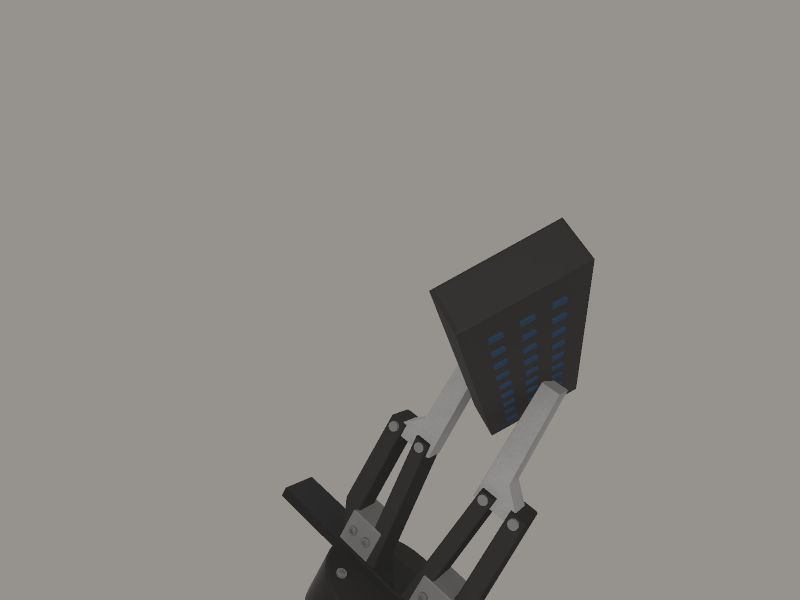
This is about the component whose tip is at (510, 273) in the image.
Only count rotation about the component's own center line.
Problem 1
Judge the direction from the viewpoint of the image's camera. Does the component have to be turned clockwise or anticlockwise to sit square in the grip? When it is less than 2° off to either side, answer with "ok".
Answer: Anticlockwise

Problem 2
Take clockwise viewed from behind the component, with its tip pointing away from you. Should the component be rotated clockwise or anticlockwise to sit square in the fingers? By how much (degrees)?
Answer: Clockwise, 23°

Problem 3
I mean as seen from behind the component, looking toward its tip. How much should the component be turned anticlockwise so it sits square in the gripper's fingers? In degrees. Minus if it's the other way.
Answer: -23

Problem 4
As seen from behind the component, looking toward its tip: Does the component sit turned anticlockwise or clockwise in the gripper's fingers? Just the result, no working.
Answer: Anticlockwise

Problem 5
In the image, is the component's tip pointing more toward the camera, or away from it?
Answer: Toward
